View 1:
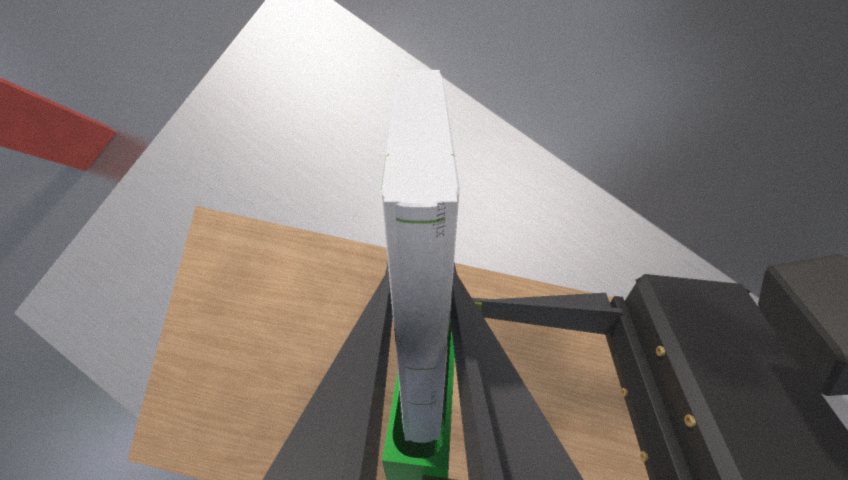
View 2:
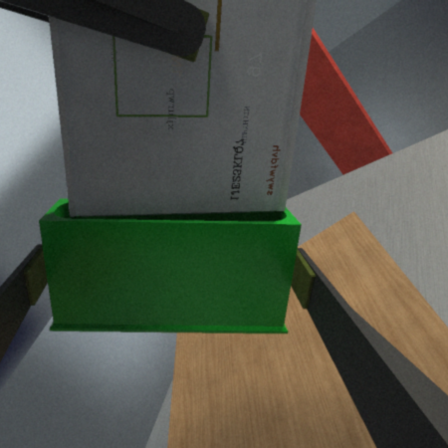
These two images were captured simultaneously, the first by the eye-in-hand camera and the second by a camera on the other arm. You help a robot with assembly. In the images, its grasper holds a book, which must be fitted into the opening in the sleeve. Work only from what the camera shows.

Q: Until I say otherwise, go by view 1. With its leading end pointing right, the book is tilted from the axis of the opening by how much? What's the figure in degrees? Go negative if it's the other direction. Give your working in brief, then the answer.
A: Leading end at [421, 352]
50 mm back along its center line: [421, 285]
If it were straight, that would be at [421, 285]
The difference has a component of 0.0 px right
At about 2.48 px/mm, that's 0.0 / 2.48 = 0.0 mm
Its rear end leans asin(0.0 / 50) = 0° that way
Final answer: 0
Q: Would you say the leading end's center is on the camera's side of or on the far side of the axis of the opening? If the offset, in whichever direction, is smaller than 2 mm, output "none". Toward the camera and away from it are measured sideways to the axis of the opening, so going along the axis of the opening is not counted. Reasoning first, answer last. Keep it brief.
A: View 1: leading end at [421, 352], opening at [427, 358]
View 2: leading end at [177, 207], opening at [170, 210]
Let g be the gap along the axis, d the offset away from view 1's camera, and s the offset to the right in view 1
s ≈ -2.7 mm
In view 1 it looks 2.6 mm out along the axis: 0.51 g + 0.86 d + 0.01 s = 2.6
In view 2 it looks 1.2 mm out along the axis: 0.95 g + 0.03 d - 0.32 s = 1.2
Solving: g = 0.3 mm, d = 2.9 mm
Final answer: Far side
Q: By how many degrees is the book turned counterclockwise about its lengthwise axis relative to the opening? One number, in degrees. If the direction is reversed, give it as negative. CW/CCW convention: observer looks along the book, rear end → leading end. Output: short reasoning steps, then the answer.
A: Across its leading end, its midline runs from [406, 352] to [436, 352]
Matched to the opening, that would run from [406, 351] to [436, 354]
So it's rolled about 7° counterclockwise
Final answer: 7
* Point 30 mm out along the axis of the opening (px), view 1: [427, 321]
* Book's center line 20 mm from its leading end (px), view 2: [178, 156]
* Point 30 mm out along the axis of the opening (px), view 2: [171, 129]
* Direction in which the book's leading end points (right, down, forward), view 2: [-0.02, 0.91, 0.41]
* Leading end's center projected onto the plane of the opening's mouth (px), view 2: [177, 208]
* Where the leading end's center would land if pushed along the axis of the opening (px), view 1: [421, 353]
